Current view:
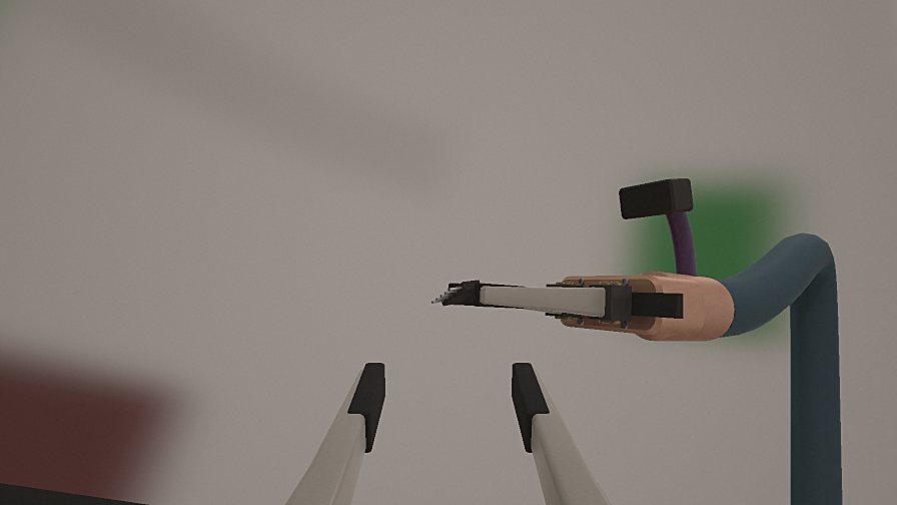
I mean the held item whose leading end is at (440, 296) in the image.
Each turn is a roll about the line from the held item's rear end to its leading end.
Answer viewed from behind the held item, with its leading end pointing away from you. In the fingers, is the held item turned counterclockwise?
No
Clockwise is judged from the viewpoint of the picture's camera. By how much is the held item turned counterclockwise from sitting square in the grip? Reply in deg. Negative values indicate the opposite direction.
26
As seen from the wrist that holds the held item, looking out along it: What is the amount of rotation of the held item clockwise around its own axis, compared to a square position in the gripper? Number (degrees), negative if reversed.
26
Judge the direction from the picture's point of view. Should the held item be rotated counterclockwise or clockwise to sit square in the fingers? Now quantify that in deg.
Clockwise, 26°
